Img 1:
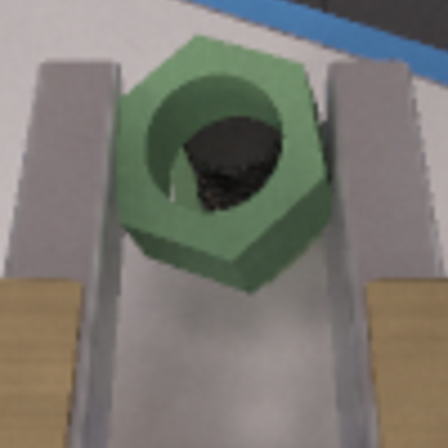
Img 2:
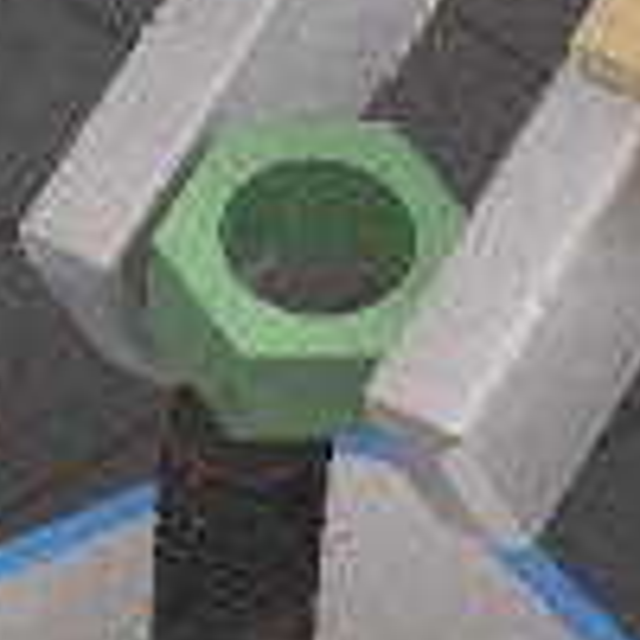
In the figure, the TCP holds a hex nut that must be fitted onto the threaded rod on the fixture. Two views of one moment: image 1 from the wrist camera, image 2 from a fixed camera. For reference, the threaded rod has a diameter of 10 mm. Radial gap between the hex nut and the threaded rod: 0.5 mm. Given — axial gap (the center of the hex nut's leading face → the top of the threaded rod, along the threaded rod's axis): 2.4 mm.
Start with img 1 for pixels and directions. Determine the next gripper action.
Tilt the hex nut's top 7 deg to the right and 9 deg toward the bottom of the picture, pivoting on its lower end. Shift the hex nut 6 mm toward the top of the picture. Then slide it straight on.
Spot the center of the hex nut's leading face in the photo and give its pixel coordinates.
(234, 180)
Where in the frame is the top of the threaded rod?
(230, 113)
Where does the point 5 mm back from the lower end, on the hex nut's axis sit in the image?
(222, 157)
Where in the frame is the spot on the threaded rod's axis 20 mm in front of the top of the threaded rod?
(211, 43)
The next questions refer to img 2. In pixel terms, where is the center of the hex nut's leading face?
(306, 325)
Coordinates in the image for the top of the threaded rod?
(247, 417)
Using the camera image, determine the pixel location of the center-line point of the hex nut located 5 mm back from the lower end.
(312, 273)
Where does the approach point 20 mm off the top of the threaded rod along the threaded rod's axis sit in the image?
(266, 149)
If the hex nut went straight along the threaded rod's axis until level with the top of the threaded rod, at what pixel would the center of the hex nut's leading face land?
(304, 356)
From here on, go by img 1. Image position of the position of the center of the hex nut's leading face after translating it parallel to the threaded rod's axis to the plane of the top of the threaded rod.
(236, 186)
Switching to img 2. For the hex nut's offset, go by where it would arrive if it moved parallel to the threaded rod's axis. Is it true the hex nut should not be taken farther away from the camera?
Yes
